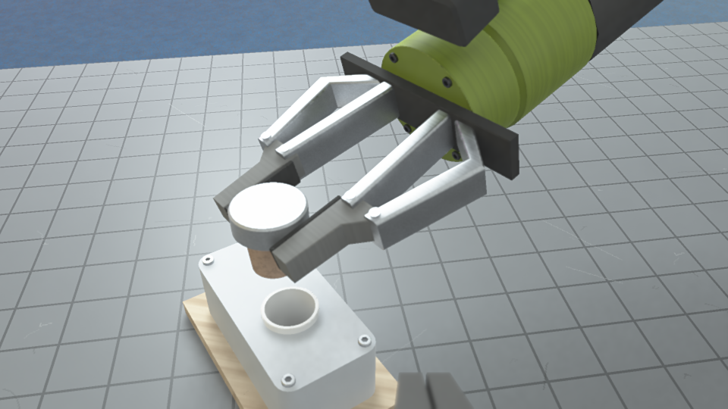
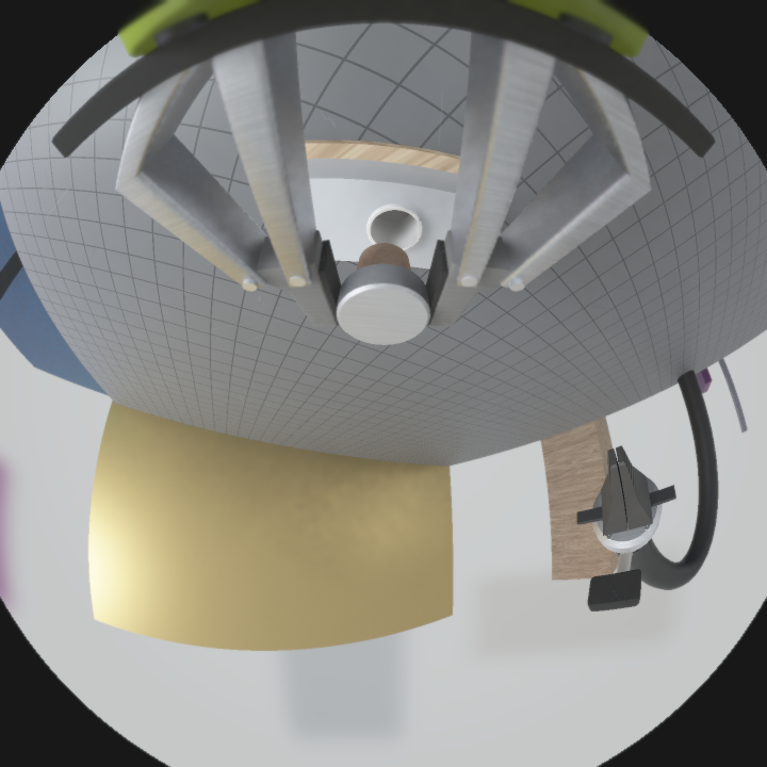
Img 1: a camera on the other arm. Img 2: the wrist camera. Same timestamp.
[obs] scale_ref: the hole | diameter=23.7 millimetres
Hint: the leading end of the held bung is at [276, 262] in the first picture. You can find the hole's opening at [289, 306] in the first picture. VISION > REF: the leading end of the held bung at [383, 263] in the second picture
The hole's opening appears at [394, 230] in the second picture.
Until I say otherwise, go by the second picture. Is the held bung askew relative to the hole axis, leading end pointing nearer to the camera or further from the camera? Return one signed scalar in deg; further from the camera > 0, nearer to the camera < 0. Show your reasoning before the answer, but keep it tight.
If it were straight, the held bung would be seen about 38° from end-on
It's seen about 38° from end-on
Its tail end leans 38 - 38 = 0°
=> 0
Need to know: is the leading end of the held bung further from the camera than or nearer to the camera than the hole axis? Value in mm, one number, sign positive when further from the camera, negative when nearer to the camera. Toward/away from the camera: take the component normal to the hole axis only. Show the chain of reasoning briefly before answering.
The second picture: leading end at [383, 263], hole at [394, 230]
The first picture: leading end at [276, 262], hole at [289, 306]
Let g be the gap along the axis, d the offset away from the second picture's camera, and s the offset to the right in the second picture
s ≈ -5.3 mm
In the second picture it looks 13.8 mm out along the axis: 0.52 g + 0.86 d + 0.03 s = 13.8
In the first picture it looks 20.2 mm out along the axis: 0.69 g - 0.38 d - 0.61 s = 20.2
Solving: g = 25.2 mm, d = 1.0 mm
=> 1.0
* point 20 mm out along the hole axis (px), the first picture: [286, 275]
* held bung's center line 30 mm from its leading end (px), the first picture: [268, 208]
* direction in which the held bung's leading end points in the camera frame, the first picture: [0.02, 0.80, 0.60]
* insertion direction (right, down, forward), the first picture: [0.01, 0.80, 0.61]
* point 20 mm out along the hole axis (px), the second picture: [396, 253]
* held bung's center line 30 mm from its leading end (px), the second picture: [383, 315]
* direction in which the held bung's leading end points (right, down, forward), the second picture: [0.01, -0.89, 0.45]
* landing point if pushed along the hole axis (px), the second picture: [383, 232]
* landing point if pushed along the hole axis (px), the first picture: [281, 301]
